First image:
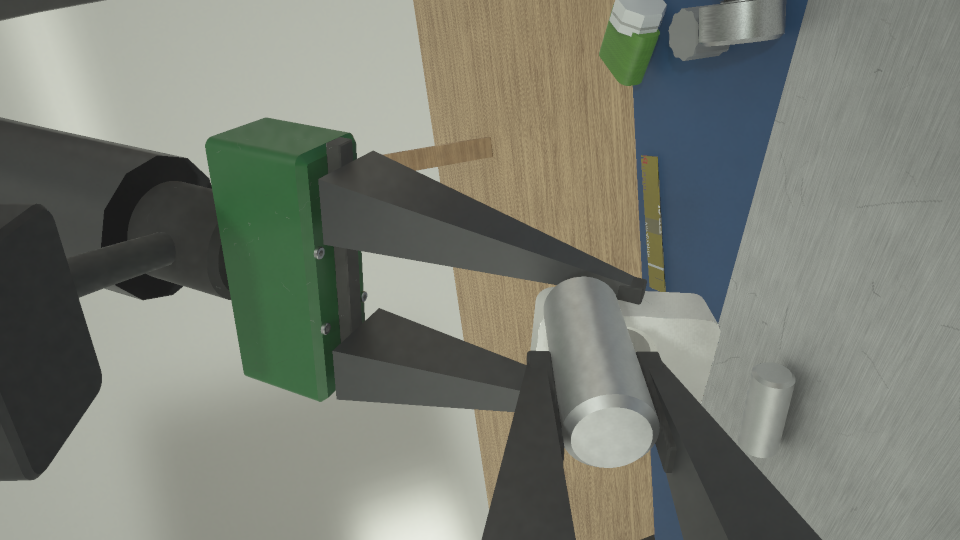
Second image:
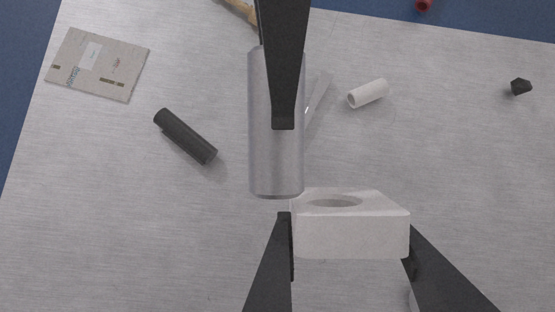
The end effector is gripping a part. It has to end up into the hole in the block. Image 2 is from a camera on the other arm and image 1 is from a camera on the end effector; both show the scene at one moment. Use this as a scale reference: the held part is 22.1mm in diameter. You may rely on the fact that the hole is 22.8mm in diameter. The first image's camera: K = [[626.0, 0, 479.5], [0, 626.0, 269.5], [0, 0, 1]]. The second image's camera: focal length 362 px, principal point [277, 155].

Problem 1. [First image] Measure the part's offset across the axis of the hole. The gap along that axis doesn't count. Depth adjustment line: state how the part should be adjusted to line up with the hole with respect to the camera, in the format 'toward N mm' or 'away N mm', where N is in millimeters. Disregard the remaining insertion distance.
away 27.9 mm
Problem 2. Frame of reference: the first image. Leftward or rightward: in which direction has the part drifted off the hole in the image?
Leftward
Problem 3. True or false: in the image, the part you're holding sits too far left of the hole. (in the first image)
True
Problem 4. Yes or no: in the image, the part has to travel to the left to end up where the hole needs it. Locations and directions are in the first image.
No
